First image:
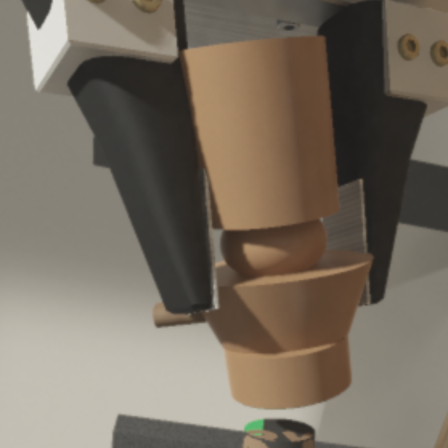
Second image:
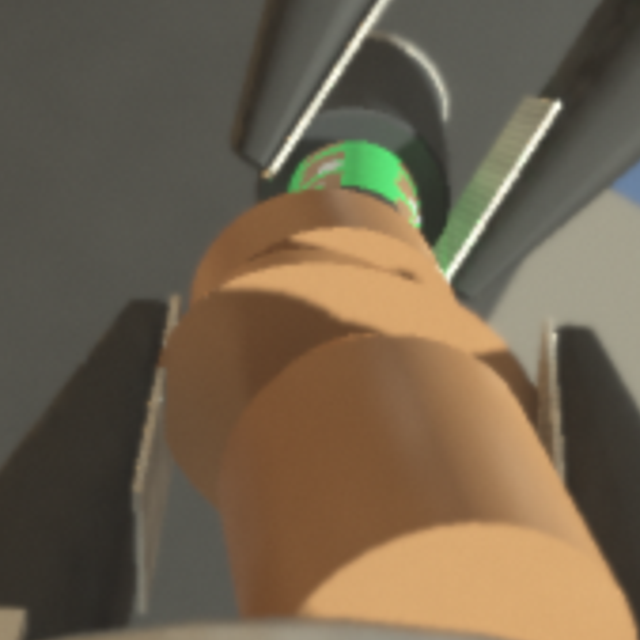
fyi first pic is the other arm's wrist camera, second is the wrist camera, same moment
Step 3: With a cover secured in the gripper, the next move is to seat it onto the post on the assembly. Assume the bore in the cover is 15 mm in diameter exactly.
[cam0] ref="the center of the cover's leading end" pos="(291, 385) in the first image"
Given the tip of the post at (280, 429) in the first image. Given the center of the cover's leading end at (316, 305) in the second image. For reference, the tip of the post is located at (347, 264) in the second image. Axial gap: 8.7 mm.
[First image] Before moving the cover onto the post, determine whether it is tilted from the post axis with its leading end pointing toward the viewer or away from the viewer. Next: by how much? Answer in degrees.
away, 6°
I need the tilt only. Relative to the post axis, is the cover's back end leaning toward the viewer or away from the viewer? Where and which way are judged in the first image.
toward
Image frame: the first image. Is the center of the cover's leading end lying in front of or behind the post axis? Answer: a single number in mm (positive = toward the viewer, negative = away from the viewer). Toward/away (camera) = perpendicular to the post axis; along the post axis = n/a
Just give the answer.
-2.1
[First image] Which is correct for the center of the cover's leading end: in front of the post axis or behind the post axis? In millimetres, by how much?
behind, 2.1 mm
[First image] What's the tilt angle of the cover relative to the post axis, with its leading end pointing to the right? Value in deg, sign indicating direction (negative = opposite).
10
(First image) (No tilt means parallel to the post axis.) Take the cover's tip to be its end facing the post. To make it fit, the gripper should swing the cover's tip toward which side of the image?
Left
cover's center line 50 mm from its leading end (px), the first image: (258, 119)
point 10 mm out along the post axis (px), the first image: (282, 381)
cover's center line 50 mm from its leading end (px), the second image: (419, 593)
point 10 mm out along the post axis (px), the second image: (343, 303)
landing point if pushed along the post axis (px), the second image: (320, 270)
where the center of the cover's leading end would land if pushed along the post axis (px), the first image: (288, 426)
